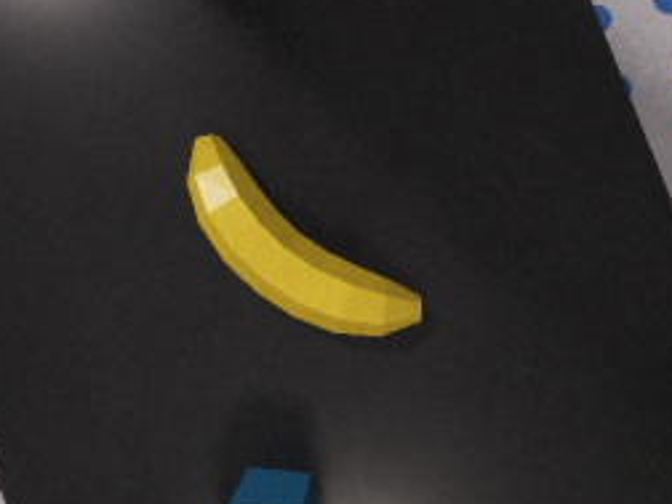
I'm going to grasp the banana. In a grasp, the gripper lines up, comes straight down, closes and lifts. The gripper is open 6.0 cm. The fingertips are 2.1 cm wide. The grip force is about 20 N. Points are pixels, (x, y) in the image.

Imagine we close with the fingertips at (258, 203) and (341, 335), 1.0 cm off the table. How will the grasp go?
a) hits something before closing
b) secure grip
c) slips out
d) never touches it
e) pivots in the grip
a
